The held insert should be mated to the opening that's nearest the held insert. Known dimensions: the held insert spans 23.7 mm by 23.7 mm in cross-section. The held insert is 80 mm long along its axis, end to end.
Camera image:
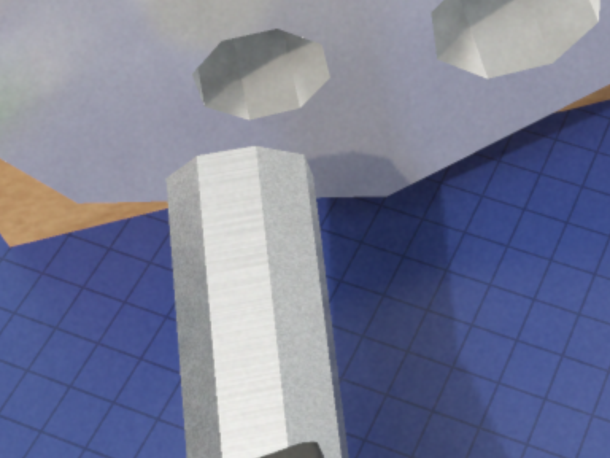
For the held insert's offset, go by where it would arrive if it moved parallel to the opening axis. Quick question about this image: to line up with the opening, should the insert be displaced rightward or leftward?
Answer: It should be displaced rightward.
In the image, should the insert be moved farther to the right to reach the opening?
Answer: Yes
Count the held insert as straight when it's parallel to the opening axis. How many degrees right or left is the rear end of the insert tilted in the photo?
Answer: 4.4° left.
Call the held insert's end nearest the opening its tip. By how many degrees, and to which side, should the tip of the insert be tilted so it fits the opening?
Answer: 4.4° to the left
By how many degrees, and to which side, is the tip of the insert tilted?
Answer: 4.4° to the right
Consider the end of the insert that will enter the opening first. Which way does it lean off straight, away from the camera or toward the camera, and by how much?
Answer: Toward the camera, 12.2°
